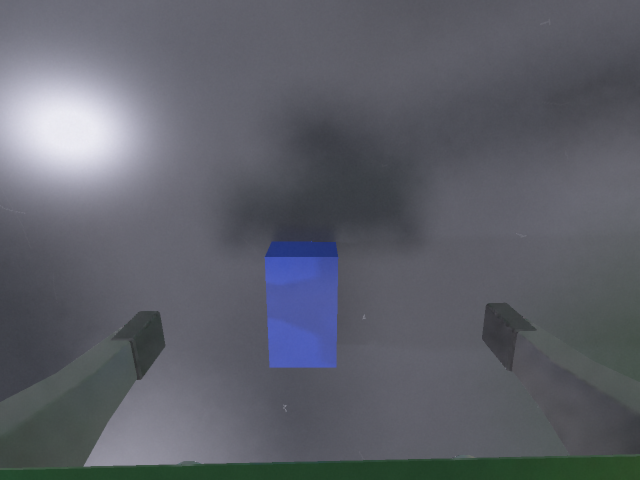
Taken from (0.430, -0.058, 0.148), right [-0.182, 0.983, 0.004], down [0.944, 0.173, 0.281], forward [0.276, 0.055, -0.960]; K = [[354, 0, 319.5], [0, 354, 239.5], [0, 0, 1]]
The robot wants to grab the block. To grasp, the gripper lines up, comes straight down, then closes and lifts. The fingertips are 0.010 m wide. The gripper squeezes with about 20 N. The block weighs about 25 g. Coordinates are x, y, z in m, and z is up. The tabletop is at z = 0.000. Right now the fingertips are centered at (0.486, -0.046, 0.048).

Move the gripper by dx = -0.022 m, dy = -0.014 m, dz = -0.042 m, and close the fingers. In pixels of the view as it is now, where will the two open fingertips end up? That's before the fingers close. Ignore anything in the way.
(175, 223) and (421, 217)

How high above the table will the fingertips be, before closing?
0.006 m

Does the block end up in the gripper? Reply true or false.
false

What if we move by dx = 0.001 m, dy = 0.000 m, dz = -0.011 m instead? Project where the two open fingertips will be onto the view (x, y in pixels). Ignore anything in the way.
(177, 315) and (467, 308)

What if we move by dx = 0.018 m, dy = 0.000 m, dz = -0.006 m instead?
(167, 365) and (459, 359)
